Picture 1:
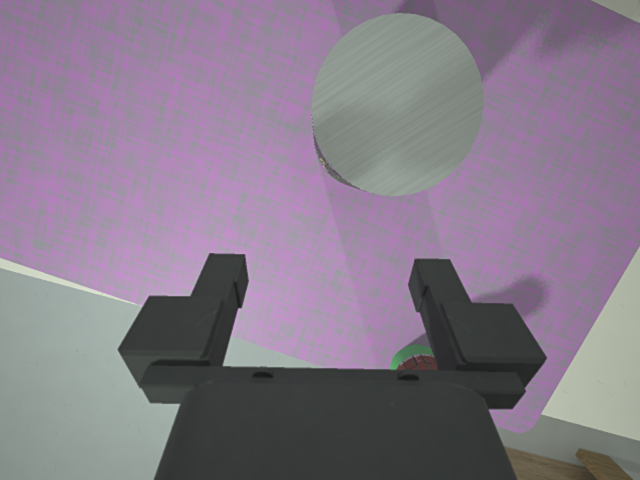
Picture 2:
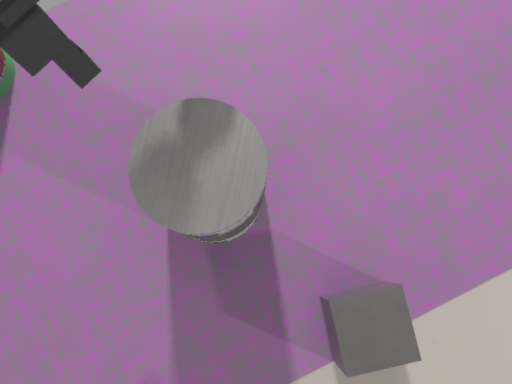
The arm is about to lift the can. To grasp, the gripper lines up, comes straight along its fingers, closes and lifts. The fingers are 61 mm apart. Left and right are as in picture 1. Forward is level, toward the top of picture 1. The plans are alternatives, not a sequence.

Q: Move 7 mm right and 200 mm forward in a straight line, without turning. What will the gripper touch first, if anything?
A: Nothing

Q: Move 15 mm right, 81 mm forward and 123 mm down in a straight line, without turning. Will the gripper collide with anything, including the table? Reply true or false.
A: true

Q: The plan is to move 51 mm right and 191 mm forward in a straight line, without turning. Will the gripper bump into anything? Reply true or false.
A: false
